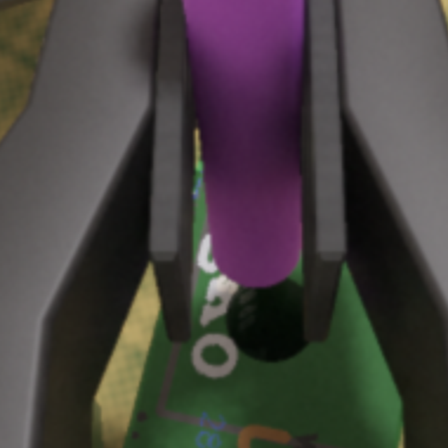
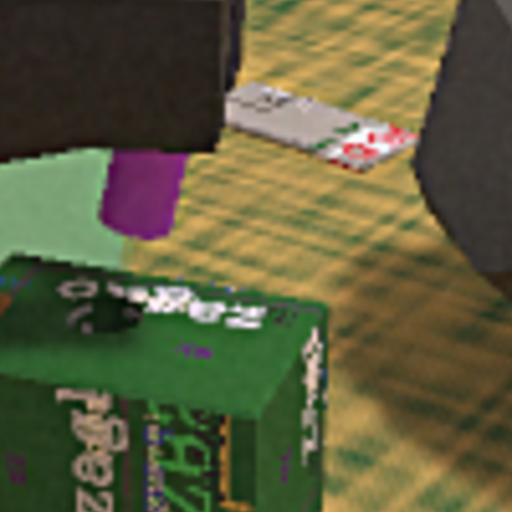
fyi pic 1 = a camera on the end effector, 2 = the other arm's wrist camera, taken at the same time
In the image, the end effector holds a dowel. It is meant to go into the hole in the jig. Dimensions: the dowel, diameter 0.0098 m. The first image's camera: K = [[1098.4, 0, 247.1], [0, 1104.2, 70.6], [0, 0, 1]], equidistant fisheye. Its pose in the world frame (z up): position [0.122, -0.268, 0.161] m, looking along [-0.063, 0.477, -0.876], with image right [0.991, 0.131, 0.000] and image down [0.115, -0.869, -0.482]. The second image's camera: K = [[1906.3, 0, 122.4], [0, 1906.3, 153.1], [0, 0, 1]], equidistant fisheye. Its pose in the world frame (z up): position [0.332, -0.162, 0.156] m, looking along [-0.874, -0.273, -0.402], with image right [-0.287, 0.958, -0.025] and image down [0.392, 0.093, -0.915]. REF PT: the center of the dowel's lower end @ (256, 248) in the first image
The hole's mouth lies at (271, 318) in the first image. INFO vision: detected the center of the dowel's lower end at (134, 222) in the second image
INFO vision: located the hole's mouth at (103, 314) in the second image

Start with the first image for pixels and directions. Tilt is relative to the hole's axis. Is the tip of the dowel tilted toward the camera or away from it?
toward
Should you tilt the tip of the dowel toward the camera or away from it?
away
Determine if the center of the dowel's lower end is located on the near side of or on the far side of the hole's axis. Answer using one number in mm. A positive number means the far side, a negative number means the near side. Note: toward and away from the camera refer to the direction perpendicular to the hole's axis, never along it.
4.1
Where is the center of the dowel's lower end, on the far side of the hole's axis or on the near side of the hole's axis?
Far side
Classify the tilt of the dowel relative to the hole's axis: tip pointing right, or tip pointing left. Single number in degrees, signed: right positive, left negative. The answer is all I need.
3
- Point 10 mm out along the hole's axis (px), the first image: (273, 293)
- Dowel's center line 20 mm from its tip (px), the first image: (250, 135)
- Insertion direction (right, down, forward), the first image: [0.00, 0.48, 0.88]
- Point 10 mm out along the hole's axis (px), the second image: (101, 246)
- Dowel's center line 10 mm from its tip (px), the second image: (150, 153)
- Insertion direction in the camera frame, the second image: [0.03, 0.92, 0.40]
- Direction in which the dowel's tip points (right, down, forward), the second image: [-0.20, 0.90, 0.39]
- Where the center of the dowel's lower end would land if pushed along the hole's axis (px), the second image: (137, 309)
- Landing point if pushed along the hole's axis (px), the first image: (255, 284)
